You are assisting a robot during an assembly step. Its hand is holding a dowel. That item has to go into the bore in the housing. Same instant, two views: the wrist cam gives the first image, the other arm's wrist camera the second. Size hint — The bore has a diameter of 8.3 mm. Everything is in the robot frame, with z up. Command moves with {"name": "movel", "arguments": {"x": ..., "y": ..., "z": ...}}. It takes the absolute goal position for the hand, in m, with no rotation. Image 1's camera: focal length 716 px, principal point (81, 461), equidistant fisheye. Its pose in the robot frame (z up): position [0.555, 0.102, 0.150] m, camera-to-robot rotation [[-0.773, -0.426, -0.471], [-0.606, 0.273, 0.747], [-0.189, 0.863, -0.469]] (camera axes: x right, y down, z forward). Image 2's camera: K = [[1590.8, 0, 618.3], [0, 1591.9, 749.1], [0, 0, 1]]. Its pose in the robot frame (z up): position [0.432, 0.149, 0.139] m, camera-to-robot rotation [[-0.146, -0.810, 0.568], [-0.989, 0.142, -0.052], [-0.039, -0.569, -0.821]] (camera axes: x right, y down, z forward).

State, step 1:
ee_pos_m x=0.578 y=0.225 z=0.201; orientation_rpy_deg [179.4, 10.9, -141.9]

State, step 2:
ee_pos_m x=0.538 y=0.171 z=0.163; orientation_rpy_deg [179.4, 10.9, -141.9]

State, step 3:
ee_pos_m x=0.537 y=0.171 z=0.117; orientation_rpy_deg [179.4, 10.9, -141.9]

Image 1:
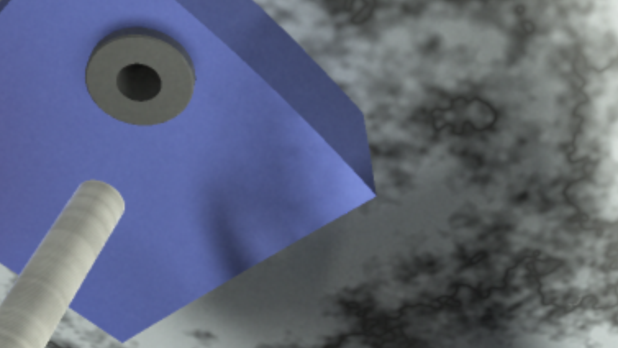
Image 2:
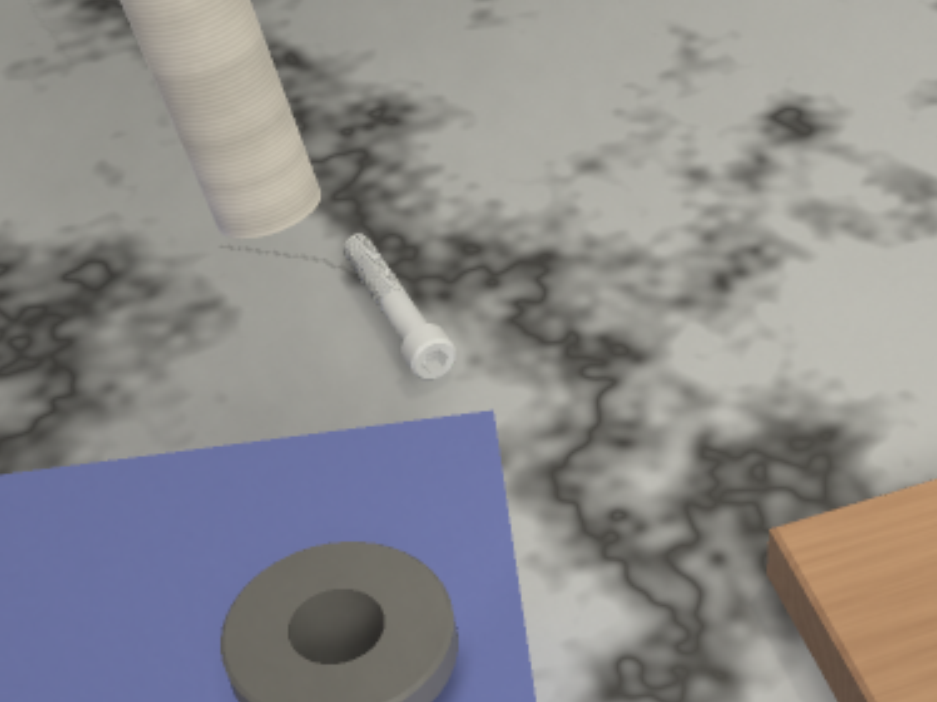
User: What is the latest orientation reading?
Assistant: [179.4, 10.9, -141.9]
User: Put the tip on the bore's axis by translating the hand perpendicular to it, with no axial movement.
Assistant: {"name": "movel", "arguments": {"x": 0.534, "y": 0.174, "z": 0.117}}
